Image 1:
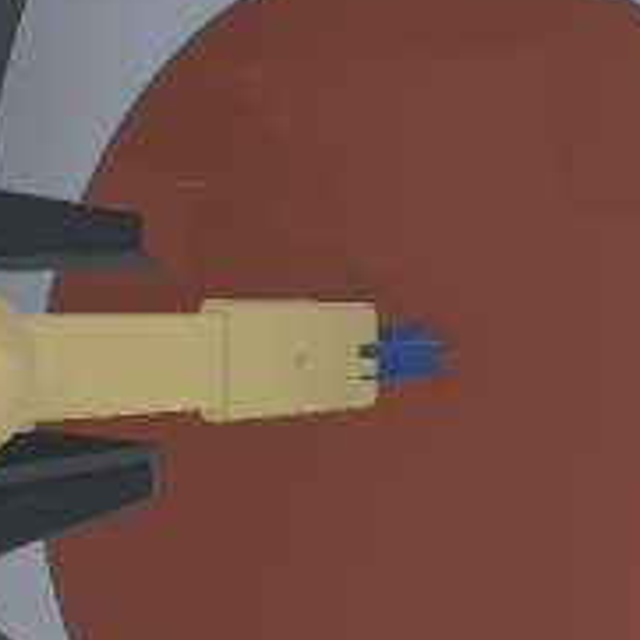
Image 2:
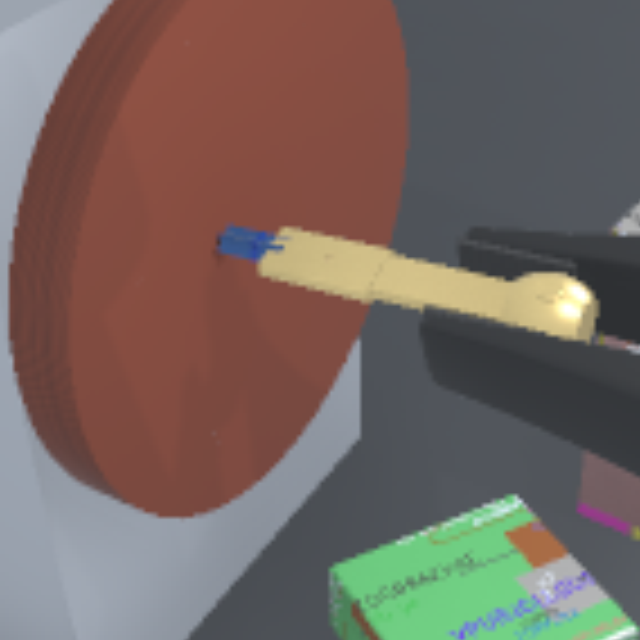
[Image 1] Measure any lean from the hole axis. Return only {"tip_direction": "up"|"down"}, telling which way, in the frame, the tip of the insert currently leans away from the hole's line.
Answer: {"tip_direction": "up"}

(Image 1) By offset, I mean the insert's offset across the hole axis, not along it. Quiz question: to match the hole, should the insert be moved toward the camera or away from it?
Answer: Away from it

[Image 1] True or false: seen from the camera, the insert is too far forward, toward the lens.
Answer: True

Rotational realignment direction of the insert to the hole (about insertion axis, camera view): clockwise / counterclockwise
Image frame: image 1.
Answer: clockwise

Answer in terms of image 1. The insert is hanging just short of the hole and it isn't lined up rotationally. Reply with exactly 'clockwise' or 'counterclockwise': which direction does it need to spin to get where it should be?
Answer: clockwise

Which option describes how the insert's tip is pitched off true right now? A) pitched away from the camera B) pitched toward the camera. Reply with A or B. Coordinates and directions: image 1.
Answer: A
